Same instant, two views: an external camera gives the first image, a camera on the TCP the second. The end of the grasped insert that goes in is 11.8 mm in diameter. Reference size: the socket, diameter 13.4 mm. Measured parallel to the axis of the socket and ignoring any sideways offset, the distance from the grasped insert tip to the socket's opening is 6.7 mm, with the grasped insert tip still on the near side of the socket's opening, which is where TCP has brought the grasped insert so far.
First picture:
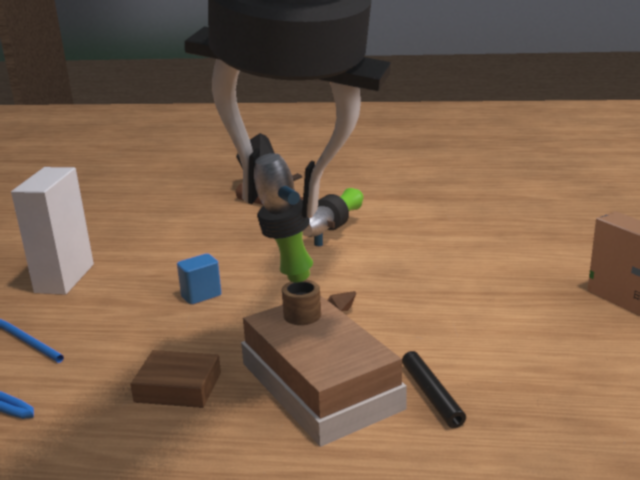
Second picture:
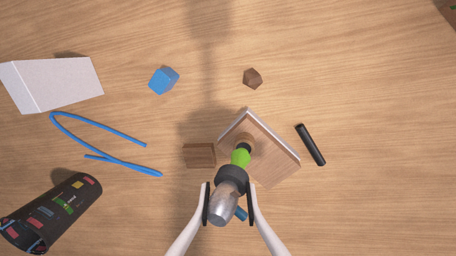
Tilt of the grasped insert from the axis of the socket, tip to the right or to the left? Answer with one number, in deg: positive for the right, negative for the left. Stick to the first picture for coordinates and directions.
9.8

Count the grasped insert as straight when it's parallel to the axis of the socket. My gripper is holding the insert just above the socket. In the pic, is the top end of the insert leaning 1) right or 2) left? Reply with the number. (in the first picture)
2

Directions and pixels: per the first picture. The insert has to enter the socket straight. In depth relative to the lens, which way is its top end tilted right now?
Toward the lens

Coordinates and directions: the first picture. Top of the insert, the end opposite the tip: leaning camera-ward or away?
Camera-ward
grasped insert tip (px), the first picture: (299, 276)
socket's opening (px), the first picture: (300, 288)
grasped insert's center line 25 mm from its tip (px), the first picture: (287, 233)
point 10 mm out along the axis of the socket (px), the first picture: (299, 270)
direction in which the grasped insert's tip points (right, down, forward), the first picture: [0.21, 0.85, 0.48]
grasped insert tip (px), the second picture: (242, 152)
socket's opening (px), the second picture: (243, 149)
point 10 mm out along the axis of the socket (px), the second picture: (242, 154)
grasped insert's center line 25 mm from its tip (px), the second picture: (234, 172)
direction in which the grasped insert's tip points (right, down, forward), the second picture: [0.30, -0.49, 0.82]
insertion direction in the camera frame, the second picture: [0.16, -0.40, 0.90]
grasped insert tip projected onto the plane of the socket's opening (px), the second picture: (243, 149)
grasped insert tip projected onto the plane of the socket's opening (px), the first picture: (299, 287)
